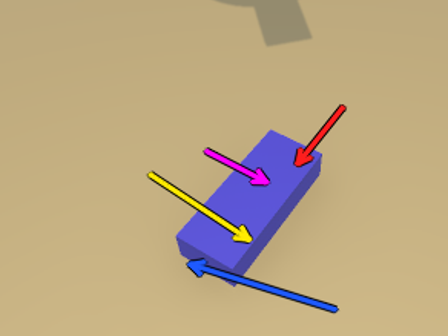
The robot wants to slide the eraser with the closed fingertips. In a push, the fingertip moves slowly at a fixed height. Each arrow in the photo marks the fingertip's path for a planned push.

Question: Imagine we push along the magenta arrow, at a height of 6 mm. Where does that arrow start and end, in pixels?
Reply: From (206, 151) to (266, 181)

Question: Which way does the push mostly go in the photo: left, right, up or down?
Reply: right

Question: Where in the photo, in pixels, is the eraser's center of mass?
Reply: (253, 202)

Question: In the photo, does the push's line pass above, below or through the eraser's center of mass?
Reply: Above it

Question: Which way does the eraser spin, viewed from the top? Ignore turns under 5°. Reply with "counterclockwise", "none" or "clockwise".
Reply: clockwise
